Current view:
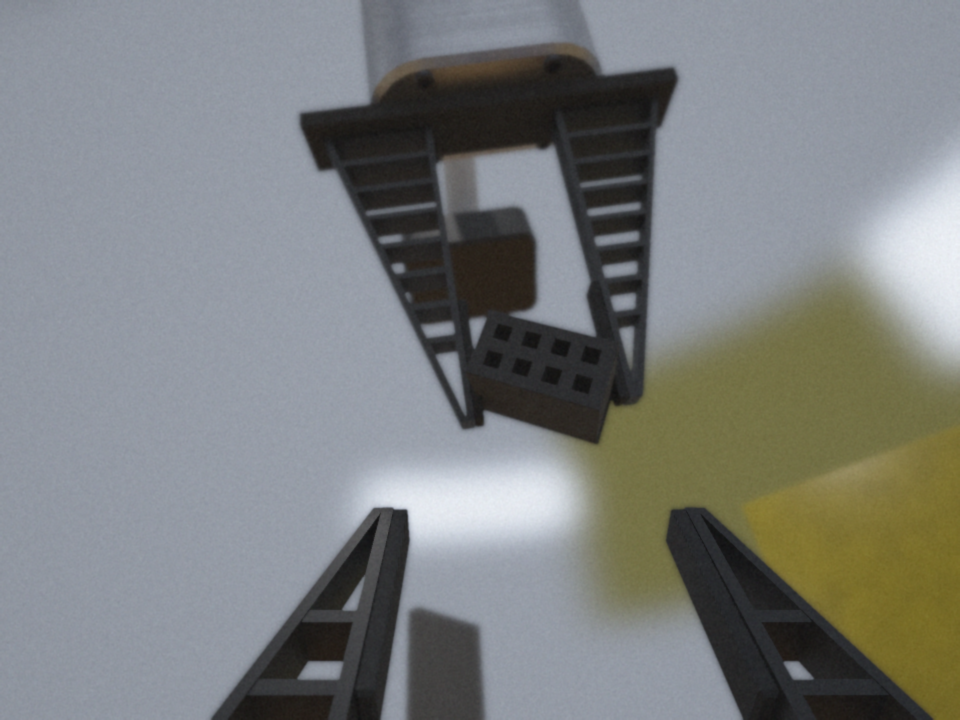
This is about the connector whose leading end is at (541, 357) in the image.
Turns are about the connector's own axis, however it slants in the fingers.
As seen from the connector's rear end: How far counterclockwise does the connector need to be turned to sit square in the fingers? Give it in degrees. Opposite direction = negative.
-28
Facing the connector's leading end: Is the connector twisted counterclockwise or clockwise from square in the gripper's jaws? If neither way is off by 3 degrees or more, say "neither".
clockwise
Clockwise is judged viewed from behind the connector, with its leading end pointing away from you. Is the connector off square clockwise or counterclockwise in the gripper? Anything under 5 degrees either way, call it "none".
counterclockwise
